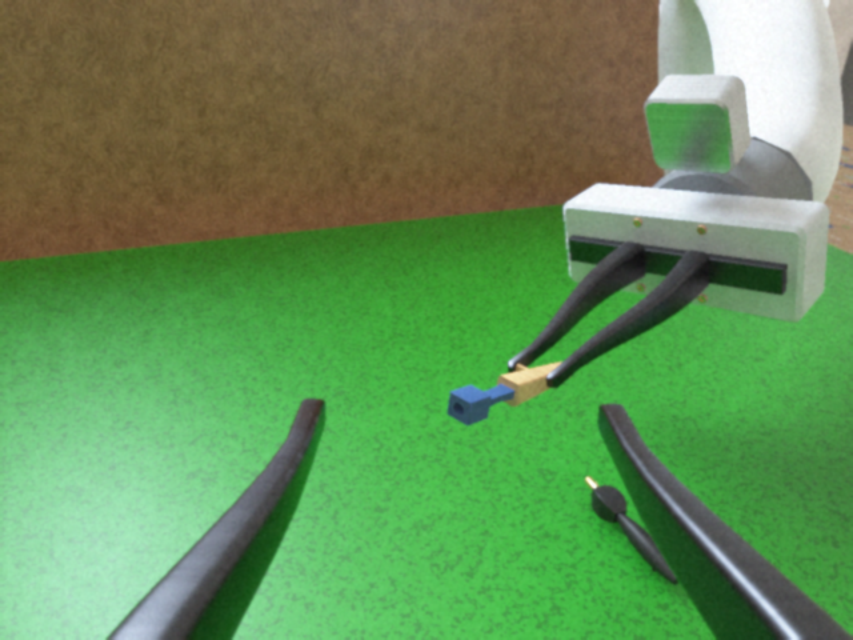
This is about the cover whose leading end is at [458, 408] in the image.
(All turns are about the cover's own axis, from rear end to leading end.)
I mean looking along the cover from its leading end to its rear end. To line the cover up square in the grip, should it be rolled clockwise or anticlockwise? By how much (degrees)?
Anticlockwise, 8 deg
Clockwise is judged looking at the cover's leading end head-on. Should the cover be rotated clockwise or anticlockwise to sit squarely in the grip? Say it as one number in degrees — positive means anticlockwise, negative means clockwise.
8
